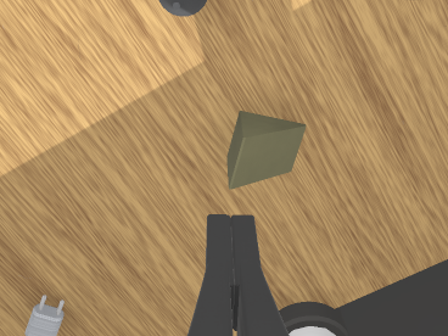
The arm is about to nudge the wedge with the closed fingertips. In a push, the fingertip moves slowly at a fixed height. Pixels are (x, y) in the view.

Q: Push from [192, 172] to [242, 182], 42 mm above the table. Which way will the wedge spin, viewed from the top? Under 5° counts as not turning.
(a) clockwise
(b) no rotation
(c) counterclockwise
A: c

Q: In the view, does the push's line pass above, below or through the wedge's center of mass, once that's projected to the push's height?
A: Below it

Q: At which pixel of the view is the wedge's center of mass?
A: [258, 148]

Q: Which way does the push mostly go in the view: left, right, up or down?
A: right
